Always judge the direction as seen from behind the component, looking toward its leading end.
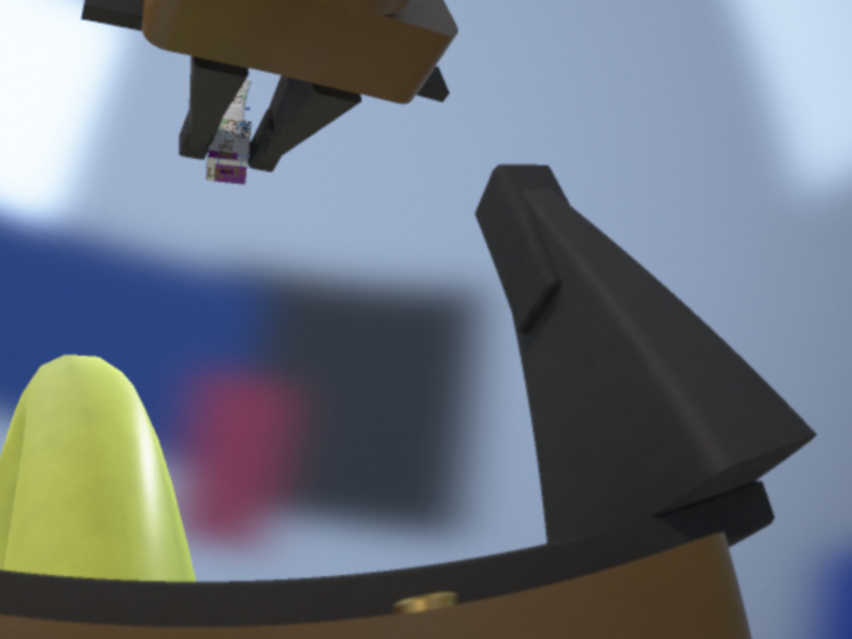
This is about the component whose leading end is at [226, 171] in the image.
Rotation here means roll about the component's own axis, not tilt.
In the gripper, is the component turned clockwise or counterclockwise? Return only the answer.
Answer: clockwise
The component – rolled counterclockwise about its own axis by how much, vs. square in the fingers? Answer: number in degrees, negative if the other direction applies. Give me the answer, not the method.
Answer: -15
